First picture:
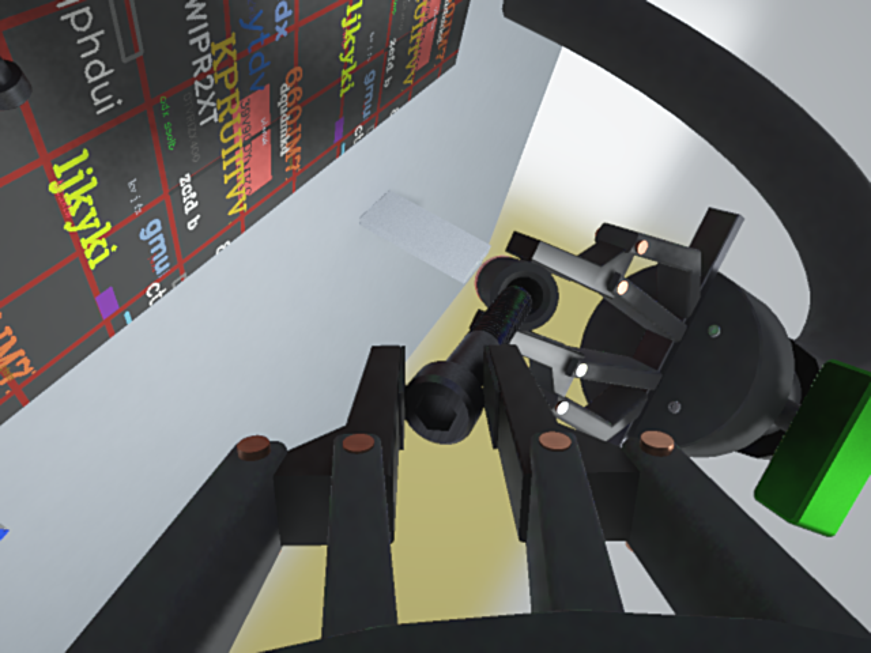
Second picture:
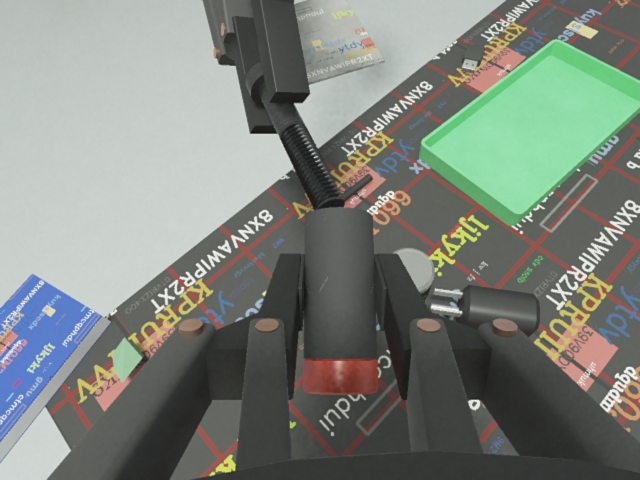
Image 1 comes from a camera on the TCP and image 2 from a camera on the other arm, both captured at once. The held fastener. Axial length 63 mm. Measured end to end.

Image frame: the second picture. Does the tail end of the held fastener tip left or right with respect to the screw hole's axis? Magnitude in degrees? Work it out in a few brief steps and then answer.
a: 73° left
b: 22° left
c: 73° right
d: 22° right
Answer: Tip at (330, 208)
30 mm back along its center line: (296, 139)
If it were straight, that would be at (330, 118)
The difference has a component of 35.1 px left
At about 3.07 px/mm, that's 35.1 / 3.07 = 11.4 mm
Its tail end leans asin(11.4 / 30) = 22° that way, so its tip points right
So: b

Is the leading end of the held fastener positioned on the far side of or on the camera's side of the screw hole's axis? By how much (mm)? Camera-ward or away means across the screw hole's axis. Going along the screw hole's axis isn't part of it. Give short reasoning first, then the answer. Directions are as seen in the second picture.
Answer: Tip at (330, 208), screw hole at (338, 218)
Gap along the axis ≈ 3.7 mm
Pushed straight in, it lands at (331, 220)
Its miss has a component of 2.5 px away from the camera
Scale that way ≈ 0.98 px/mm
Offset = 2.5 / 0.98 = 2.6 mm
So: 2.6 mm to the far side

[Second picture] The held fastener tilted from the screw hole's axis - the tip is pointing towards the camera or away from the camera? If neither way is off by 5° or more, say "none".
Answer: Towards
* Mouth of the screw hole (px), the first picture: (524, 297)
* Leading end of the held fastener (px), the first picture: (515, 301)
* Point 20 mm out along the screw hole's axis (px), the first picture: (538, 305)
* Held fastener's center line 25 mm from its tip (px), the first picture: (490, 336)
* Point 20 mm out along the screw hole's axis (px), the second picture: (337, 155)
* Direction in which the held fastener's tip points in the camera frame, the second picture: [0.37, 0.80, -0.46]
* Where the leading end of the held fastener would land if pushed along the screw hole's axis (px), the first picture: (513, 300)
